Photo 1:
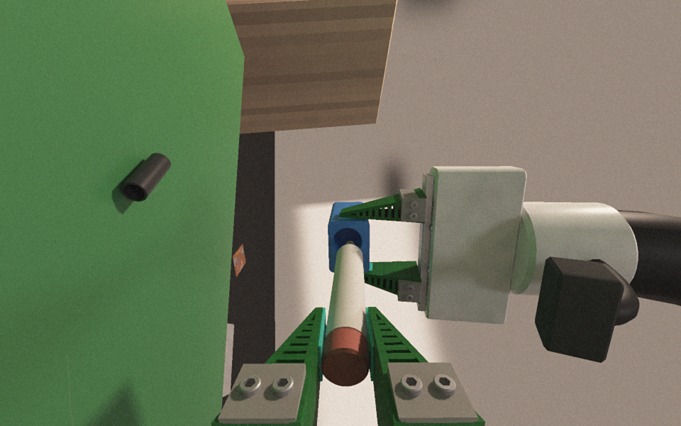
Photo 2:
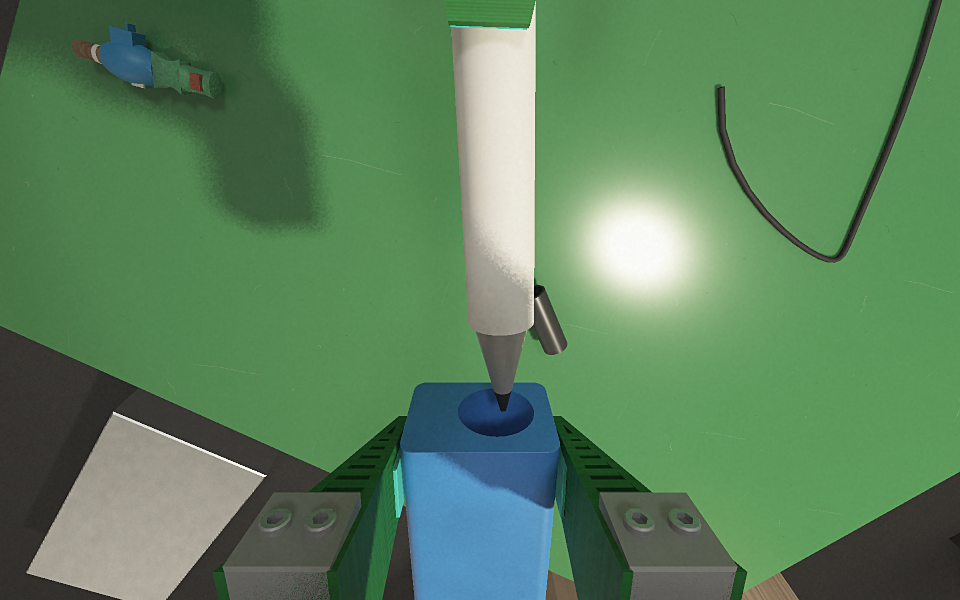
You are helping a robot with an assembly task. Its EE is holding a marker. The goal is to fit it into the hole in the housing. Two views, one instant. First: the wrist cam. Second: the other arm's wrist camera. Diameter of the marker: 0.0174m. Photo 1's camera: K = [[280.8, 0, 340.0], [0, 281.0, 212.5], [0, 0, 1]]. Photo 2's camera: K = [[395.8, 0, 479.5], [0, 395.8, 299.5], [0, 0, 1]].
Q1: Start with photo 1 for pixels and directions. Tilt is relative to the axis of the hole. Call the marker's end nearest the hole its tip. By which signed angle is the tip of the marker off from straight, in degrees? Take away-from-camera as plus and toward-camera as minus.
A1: -2.4°
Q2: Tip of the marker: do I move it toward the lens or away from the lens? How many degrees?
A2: Away from the lens, 2.4°
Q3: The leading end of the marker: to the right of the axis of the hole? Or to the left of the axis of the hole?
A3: right
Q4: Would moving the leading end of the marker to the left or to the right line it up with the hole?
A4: left
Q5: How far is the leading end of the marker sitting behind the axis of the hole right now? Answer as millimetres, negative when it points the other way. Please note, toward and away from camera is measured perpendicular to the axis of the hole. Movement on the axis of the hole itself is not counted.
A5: -2.0
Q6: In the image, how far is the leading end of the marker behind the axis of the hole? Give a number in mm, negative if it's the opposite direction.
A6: -2.0
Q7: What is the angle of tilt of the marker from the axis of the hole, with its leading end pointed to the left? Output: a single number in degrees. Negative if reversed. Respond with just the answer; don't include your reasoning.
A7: -1.3
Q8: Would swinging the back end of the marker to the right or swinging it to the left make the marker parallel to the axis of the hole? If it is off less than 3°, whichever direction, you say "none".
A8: none
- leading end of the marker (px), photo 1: [350, 240]
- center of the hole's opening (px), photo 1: [347, 241]
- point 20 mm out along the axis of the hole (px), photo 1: [347, 251]
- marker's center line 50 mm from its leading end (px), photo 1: [348, 272]
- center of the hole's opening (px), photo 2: [495, 410]
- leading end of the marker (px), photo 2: [503, 409]
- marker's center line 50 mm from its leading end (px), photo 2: [498, 239]
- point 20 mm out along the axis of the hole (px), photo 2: [496, 351]
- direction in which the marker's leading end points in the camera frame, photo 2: [0.04, 0.94, 0.35]
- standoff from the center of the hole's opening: 1.8 mm
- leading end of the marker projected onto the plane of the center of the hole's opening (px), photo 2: [503, 415]
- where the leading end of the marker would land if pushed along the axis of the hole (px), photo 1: [350, 239]
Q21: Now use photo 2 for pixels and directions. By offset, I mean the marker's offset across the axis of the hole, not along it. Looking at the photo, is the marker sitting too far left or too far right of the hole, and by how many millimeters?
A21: Too far right, 2.2 mm
